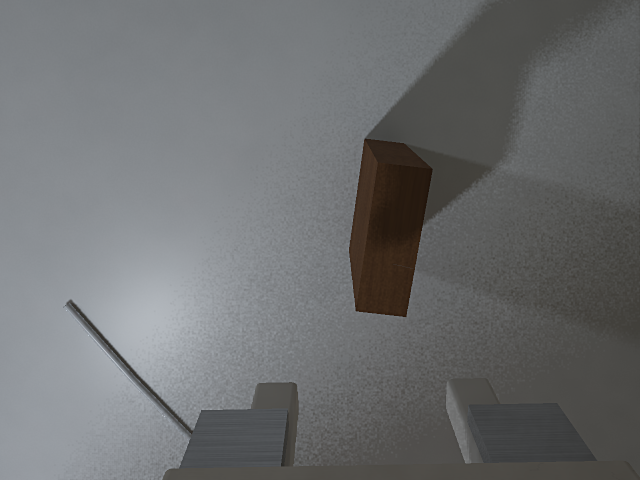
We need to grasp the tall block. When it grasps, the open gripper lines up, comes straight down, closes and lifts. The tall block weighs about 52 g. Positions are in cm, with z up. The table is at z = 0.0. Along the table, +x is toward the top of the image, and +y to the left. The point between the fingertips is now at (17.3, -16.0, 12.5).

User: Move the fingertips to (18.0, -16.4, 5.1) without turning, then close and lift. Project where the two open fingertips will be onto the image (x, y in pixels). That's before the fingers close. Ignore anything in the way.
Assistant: (319, 281) and (422, 278)

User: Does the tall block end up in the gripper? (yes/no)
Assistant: yes

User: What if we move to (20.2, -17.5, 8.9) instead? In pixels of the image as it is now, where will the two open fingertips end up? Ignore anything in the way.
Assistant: (348, 265) and (475, 261)

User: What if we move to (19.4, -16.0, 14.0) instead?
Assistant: (294, 356) and (462, 352)

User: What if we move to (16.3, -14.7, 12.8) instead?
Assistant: (257, 427) and (403, 424)

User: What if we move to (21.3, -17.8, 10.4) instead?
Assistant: (359, 247) and (499, 243)

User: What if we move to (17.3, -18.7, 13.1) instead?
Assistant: (392, 408) and (546, 405)

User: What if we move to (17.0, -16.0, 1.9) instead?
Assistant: (310, 276) and (400, 274)

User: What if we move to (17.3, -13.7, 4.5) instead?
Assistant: (256, 293) and (355, 290)

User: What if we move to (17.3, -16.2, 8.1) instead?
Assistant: (311, 329) and (427, 326)
